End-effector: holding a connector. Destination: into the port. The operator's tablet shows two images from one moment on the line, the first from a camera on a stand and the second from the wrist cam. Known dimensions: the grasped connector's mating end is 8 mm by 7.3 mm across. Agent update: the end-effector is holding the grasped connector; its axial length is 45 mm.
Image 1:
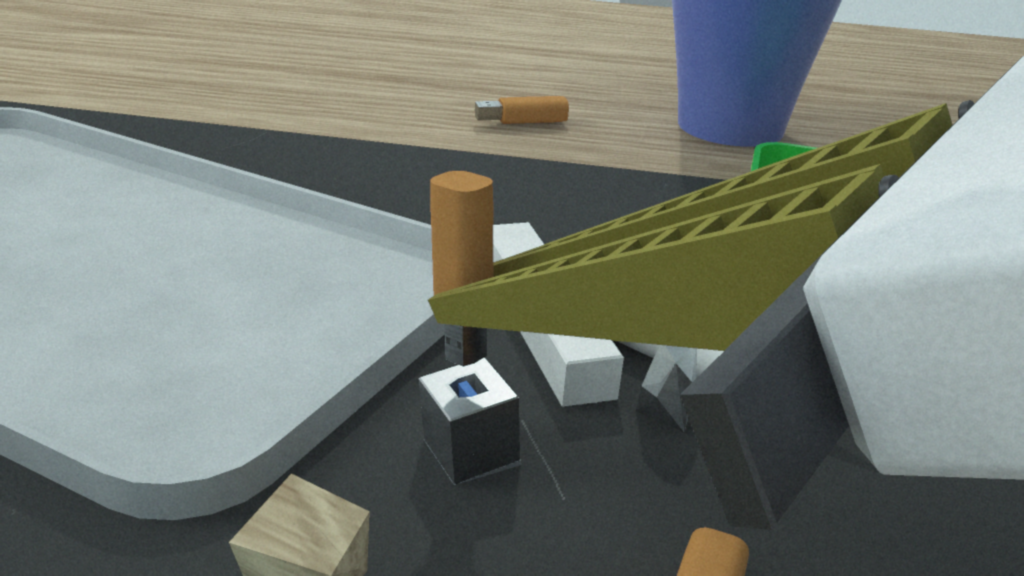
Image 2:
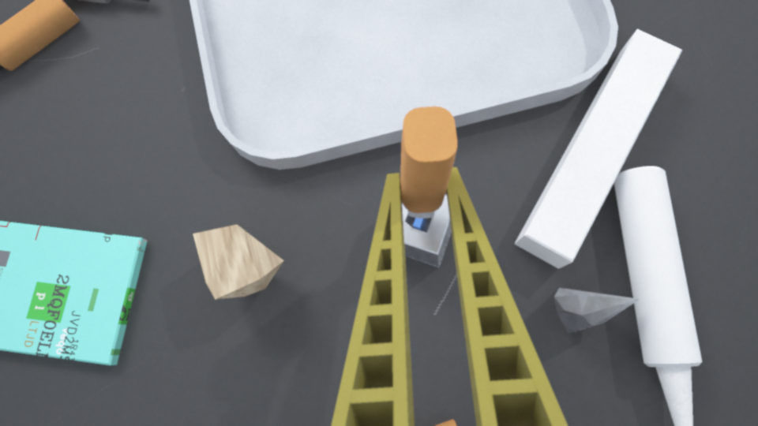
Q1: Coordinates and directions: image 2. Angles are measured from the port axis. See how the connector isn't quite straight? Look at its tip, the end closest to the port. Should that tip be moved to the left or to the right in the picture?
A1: Right

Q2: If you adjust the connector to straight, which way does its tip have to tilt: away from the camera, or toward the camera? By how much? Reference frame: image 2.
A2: Away from the camera, 2 degrees

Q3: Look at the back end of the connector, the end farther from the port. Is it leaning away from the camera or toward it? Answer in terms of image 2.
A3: Away

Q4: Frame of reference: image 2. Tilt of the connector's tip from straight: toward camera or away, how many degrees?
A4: Toward, 2°

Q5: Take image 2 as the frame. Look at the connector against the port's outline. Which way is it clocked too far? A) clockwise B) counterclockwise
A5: B

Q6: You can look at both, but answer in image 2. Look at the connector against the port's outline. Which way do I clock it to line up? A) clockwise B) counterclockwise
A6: A

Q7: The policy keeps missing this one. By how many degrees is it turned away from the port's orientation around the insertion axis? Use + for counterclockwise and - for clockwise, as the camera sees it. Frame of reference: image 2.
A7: 24°

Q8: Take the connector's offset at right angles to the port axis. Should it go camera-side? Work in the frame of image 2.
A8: Yes.
